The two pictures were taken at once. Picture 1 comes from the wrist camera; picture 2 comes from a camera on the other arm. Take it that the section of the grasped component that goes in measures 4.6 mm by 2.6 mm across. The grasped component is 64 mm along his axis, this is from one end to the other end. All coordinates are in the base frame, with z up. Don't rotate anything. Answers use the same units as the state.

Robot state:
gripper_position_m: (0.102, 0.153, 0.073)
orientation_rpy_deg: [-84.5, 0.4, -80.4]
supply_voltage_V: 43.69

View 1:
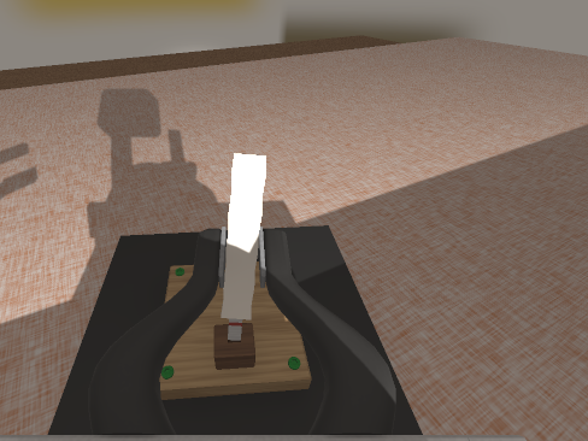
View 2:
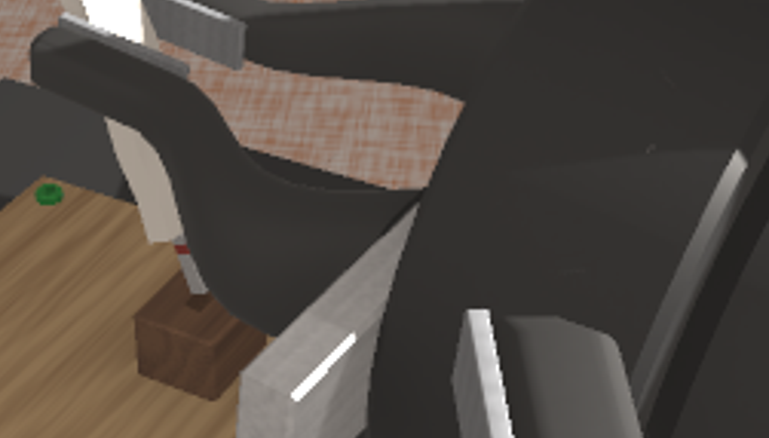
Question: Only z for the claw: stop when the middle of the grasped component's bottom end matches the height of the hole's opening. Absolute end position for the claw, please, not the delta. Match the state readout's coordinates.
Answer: (0.102, 0.153, 0.071)
